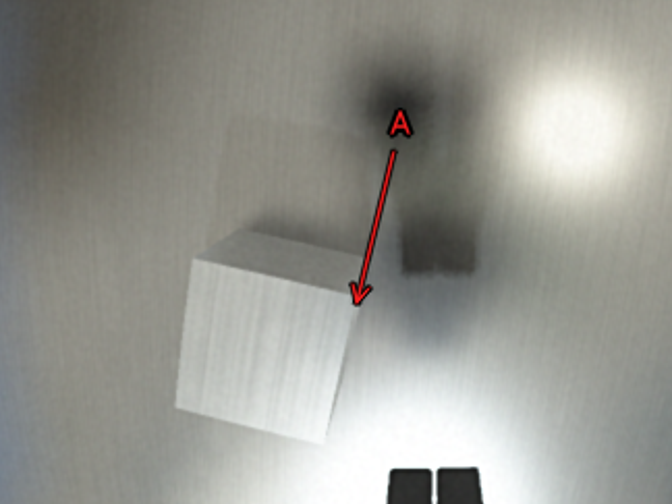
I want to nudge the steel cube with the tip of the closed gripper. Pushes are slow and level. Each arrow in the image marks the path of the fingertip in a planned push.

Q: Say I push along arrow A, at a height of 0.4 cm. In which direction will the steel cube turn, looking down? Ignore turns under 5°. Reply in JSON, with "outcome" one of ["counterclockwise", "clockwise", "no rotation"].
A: {"outcome": "clockwise"}
